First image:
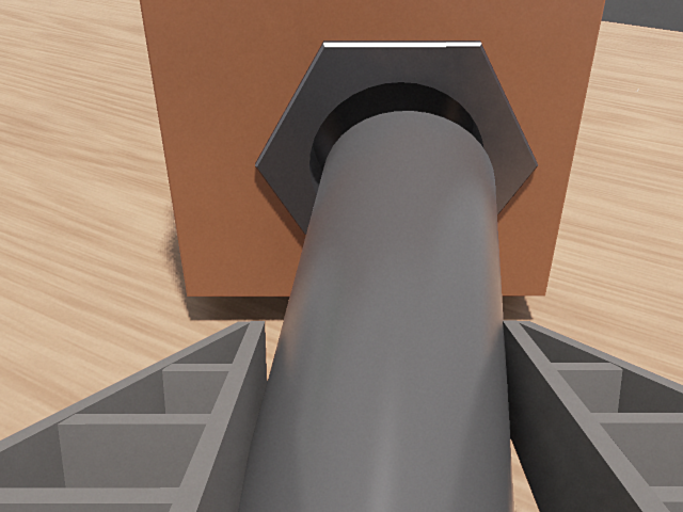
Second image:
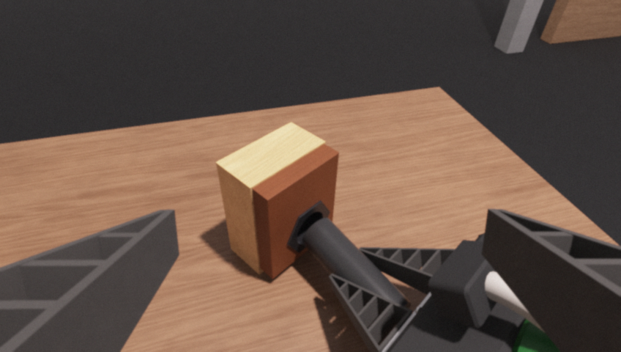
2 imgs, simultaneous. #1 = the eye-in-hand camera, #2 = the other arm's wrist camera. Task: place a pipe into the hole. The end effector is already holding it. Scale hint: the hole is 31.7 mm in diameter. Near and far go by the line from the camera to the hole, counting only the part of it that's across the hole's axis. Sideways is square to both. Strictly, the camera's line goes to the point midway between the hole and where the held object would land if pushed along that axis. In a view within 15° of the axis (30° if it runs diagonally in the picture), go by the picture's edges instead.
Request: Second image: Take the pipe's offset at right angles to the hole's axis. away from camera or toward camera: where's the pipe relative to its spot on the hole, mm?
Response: away from camera, 1.9 mm
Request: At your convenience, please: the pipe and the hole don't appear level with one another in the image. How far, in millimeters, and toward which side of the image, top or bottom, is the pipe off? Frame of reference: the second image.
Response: Toward the top, 0.7 mm
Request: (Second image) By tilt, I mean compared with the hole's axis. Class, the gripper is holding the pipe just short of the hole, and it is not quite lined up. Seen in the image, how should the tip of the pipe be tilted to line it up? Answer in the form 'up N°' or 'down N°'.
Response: down 10°
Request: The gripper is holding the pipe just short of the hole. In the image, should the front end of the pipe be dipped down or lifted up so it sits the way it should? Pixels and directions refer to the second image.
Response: down
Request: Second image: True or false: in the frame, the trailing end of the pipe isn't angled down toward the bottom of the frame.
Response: False
